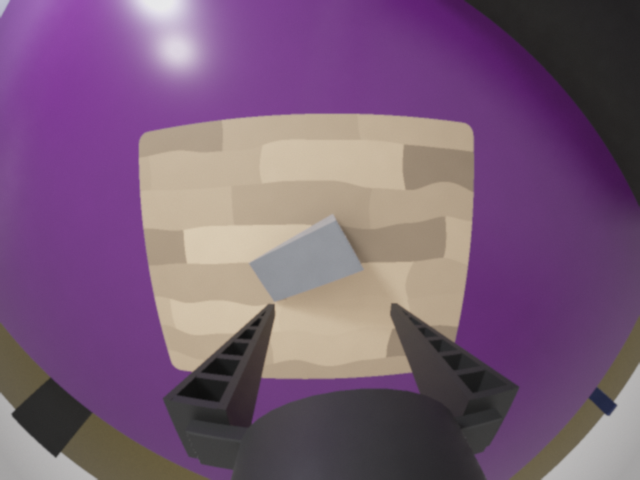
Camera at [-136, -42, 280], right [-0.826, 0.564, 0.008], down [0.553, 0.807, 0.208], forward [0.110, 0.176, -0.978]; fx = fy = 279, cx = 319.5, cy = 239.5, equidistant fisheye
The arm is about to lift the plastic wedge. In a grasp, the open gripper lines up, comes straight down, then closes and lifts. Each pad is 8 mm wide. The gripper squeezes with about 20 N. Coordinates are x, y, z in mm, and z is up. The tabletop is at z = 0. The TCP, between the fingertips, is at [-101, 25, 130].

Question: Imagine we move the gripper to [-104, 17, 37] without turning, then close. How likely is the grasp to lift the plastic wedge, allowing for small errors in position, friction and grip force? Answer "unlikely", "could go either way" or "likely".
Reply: unlikely

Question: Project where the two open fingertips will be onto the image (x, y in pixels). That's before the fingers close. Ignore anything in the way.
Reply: [286, 256] and [363, 256]
